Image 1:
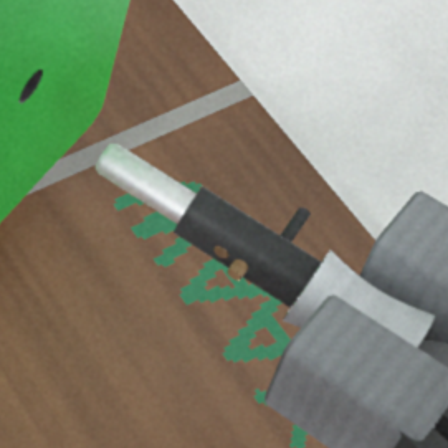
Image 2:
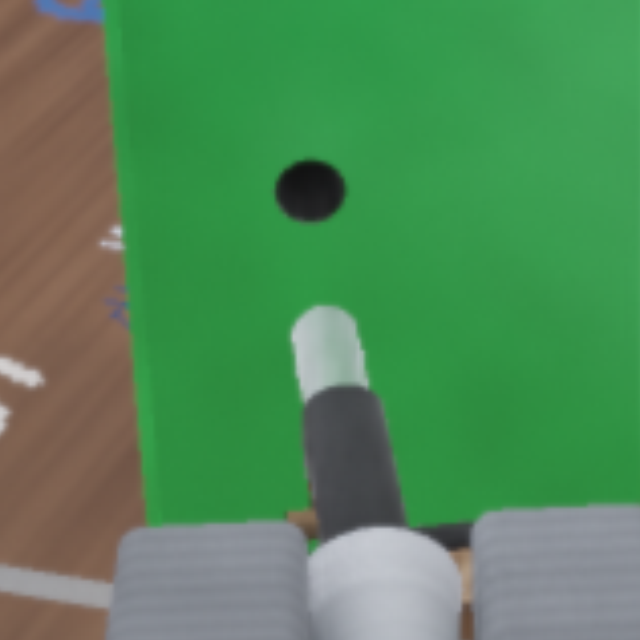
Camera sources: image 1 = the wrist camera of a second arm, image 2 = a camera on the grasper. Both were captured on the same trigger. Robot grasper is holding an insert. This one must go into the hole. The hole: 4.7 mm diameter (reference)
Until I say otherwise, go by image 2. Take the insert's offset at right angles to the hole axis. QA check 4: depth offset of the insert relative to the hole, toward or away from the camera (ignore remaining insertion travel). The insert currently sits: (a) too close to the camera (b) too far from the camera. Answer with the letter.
b

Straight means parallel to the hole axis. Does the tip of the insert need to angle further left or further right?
Further right

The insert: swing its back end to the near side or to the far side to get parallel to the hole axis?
near side

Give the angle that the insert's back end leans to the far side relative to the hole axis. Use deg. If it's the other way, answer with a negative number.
4

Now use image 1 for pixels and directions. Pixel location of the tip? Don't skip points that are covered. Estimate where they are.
[103, 155]

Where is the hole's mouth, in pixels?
[31, 86]

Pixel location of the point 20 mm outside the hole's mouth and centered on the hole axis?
[167, 172]

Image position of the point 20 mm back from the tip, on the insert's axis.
[243, 245]

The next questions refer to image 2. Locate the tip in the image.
[323, 328]

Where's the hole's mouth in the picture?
[310, 191]

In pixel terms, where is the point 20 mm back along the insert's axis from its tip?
[357, 509]

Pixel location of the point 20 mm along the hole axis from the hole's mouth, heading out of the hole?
[323, 329]

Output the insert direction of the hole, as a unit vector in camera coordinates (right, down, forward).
[-0.08, -0.39, 0.92]

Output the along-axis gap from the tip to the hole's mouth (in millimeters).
11.5

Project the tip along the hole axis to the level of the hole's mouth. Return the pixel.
[315, 249]

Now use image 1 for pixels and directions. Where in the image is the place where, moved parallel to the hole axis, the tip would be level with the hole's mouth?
[28, 107]

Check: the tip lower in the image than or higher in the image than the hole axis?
lower

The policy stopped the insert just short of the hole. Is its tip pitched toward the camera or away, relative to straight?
Its tip is pitched toward the camera.
